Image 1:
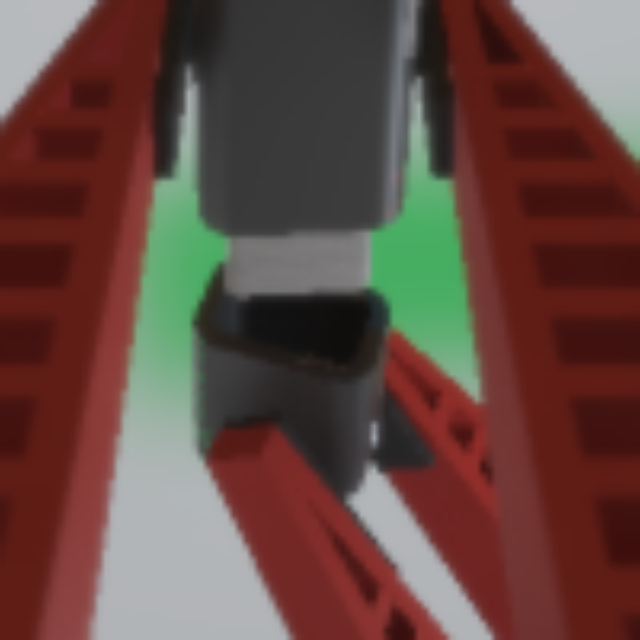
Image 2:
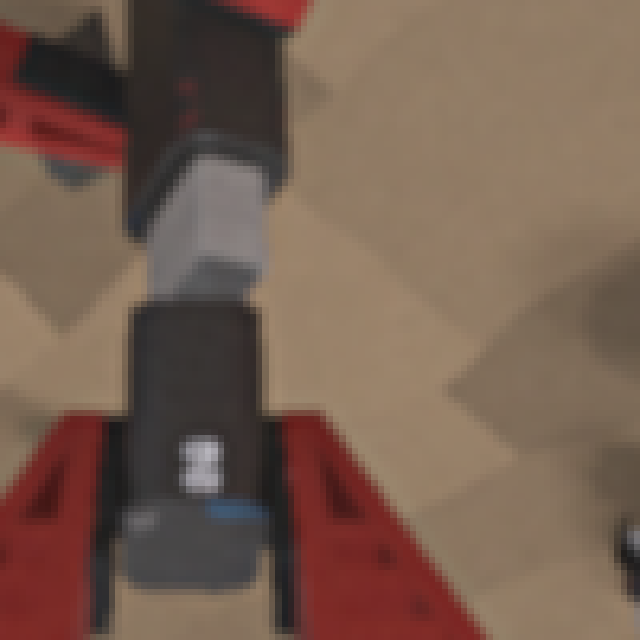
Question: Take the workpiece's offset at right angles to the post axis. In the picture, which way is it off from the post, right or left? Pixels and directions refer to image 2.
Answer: left
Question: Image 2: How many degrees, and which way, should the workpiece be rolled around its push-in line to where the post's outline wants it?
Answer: 22° clockwise.
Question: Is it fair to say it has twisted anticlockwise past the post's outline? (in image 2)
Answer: Yes
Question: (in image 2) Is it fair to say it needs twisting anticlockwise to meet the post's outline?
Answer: No
